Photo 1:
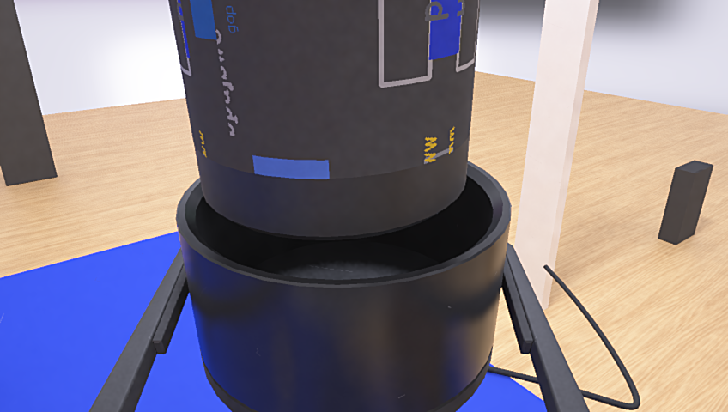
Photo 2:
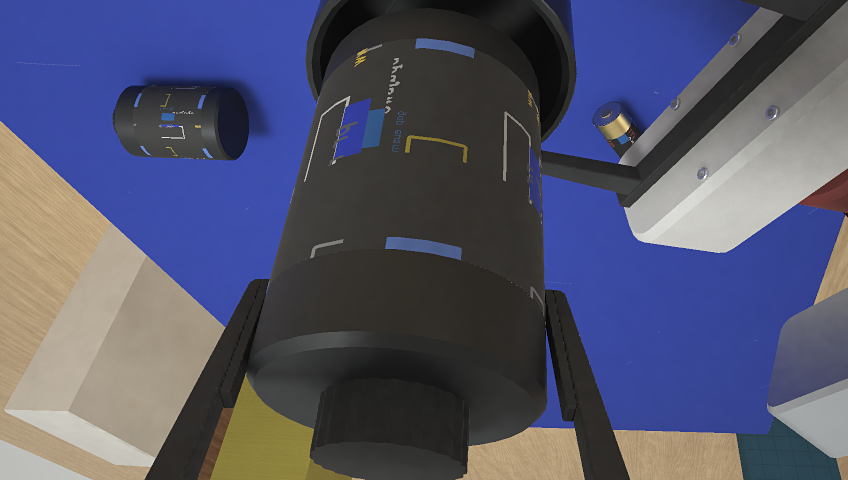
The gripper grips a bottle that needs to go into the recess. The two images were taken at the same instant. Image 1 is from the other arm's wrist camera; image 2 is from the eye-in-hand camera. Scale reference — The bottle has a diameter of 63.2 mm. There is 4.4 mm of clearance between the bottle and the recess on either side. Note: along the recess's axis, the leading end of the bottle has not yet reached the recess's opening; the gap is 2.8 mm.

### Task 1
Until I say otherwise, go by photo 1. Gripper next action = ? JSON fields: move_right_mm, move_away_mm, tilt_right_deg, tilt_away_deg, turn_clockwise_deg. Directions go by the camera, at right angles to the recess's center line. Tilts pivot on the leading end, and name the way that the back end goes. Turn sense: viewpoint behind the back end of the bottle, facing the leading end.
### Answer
{"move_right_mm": 2.3, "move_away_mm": -1.4, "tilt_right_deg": 1, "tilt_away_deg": 0, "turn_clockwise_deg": 0}
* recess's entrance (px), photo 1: (345, 191)
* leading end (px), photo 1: (335, 178)
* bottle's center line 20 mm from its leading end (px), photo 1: (332, 99)
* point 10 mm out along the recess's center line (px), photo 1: (344, 153)
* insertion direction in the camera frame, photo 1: [0.00, 0.89, 0.45]
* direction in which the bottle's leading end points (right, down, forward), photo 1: [0.02, 0.89, 0.45]
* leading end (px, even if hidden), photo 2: (431, 97)
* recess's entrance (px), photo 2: (438, 86)
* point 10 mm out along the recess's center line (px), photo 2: (436, 109)
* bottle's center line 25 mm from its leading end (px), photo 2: (424, 160)
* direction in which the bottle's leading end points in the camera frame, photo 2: [0.09, -0.82, 0.56]
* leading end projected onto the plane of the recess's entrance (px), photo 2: (432, 90)
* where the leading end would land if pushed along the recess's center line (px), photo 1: (336, 189)
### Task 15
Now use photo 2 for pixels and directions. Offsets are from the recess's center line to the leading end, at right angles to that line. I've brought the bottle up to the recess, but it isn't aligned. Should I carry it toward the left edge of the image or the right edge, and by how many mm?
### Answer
The right edge, 1.8 mm
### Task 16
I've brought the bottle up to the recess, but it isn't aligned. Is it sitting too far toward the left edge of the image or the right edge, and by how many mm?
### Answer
The left edge, 1.8 mm
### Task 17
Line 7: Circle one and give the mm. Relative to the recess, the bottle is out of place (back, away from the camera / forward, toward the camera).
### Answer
Back, away from the camera, 2.0 mm
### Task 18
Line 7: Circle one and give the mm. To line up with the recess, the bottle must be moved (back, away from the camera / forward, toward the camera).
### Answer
Forward, toward the camera, 2.0 mm
